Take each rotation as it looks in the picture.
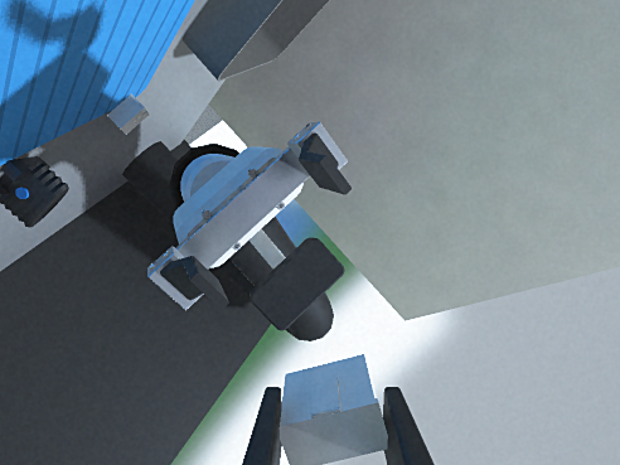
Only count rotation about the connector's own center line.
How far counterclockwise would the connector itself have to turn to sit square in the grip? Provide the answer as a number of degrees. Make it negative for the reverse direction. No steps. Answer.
-16
